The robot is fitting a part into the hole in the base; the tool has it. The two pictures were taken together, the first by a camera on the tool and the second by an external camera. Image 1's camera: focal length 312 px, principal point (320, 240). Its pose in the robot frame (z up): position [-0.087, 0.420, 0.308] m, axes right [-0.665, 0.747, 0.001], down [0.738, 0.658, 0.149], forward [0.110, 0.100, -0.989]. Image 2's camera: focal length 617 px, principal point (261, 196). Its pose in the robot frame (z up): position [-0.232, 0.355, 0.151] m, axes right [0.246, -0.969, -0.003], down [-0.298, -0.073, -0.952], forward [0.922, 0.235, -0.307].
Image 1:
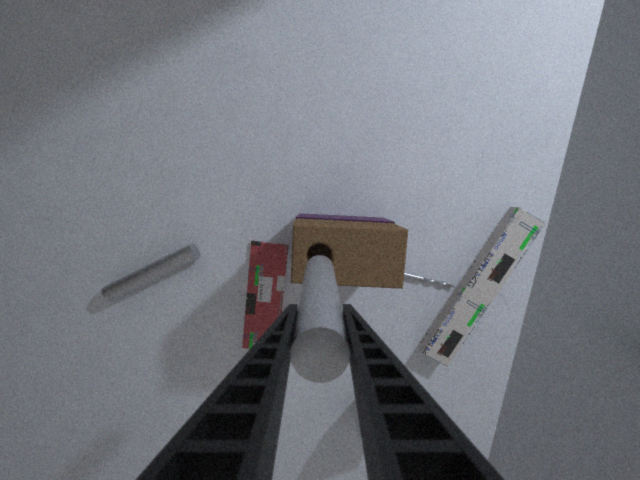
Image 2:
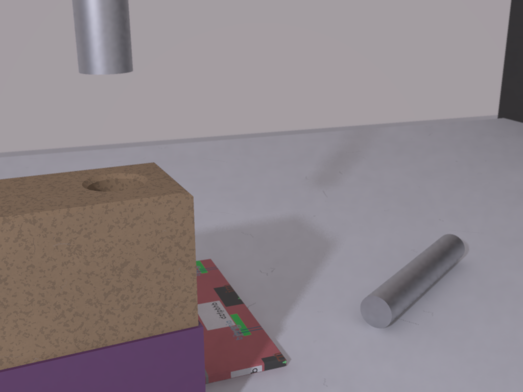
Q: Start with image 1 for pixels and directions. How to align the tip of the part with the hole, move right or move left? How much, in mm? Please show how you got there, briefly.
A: Tip at (319, 268), hole at (319, 256)
Gap along the axis ≈ 36.0 mm
Pushed straight in, it lands at (319, 256)
Its miss has a component of 0.2 px right
Scale that way ≈ 1.42 px/mm
Offset = 0.2 / 1.42 = 0.1 mm
Answer: left, 0.1 mm
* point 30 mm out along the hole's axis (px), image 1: (319, 266)
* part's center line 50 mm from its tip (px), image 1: (319, 296)
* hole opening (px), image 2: (115, 181)
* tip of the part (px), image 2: (106, 71)
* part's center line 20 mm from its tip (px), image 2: (100, 4)
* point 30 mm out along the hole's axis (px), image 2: (108, 90)
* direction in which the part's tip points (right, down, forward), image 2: [0.00, 0.95, 0.31]
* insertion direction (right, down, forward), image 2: [0.00, 0.95, 0.31]
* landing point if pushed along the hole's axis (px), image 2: (114, 182)
